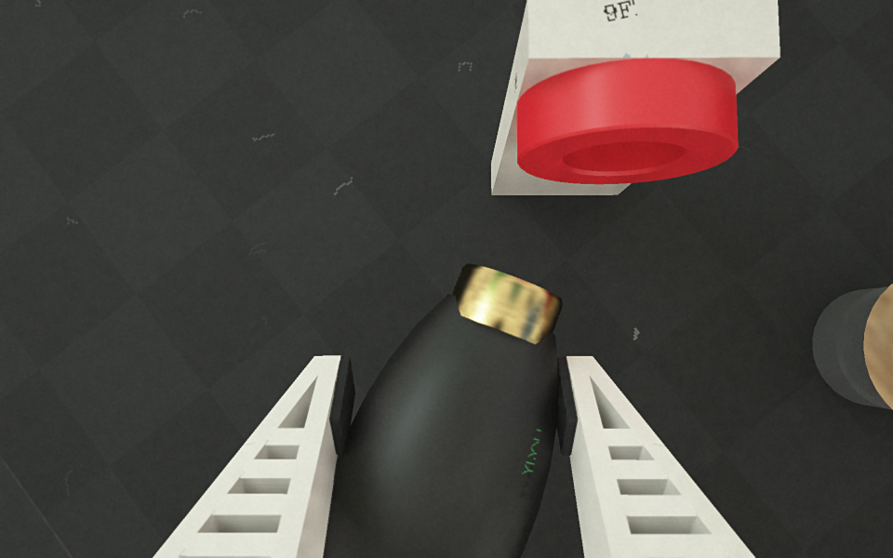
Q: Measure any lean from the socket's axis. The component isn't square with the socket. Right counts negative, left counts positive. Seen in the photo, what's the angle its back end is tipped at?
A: 21°

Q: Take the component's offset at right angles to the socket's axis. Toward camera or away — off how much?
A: 8.1 mm away from the camera.

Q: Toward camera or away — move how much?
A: 8.1 mm toward the camera.

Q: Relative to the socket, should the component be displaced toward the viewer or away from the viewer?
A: Toward the viewer

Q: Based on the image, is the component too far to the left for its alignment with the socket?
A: Yes

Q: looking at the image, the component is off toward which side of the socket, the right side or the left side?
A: the left side

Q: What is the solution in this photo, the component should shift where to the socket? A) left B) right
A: B
